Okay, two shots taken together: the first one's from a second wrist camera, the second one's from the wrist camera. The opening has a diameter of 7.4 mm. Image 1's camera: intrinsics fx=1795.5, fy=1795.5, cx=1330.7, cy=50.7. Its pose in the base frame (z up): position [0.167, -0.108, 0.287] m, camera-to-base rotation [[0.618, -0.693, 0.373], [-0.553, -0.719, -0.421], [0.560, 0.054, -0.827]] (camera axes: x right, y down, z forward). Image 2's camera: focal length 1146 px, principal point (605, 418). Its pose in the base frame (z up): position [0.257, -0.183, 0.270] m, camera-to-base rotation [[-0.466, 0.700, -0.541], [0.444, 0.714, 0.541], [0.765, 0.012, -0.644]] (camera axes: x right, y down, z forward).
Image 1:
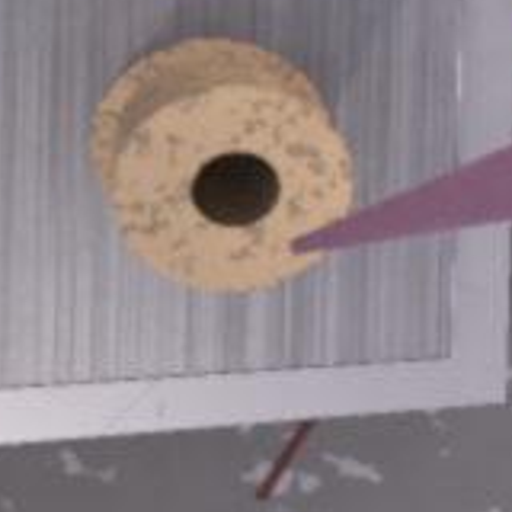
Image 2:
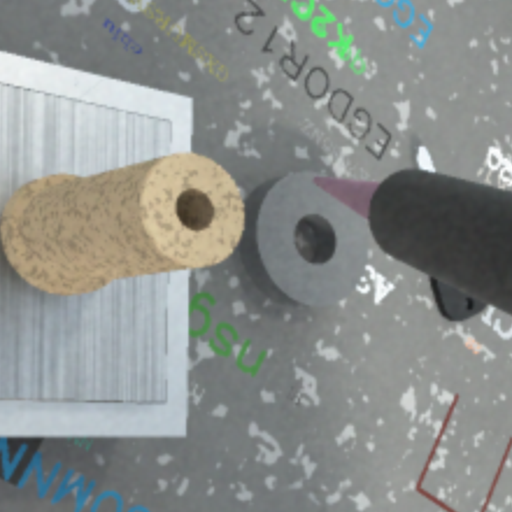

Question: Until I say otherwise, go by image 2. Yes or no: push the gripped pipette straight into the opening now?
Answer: No. Swing the gripped pipette's rear end 7.7° toward the top of the picture and 24.8° to the far side, pivoting on its tip. Shift the gripped pipette 0.7 mm toward the bottom of the picture and 2.2 mm to the far side. Then guide it straight in.
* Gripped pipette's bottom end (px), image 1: (298, 246)
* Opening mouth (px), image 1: (236, 189)
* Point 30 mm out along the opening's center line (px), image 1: (256, 232)
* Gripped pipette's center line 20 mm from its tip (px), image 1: (431, 207)
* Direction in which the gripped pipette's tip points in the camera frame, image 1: [-0.81, 0.20, 0.56]
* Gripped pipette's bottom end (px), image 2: (317, 180)
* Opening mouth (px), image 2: (195, 209)
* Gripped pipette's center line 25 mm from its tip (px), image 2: (363, 197)
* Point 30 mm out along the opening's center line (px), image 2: (296, 189)
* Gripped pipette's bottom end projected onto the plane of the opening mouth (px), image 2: (182, 208)
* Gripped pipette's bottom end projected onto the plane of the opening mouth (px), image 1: (264, 188)
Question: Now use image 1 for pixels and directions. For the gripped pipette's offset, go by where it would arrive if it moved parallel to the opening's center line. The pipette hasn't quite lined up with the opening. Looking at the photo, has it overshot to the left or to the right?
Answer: It has overshot to the right.
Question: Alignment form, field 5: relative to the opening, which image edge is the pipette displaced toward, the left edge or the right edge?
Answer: Right edge
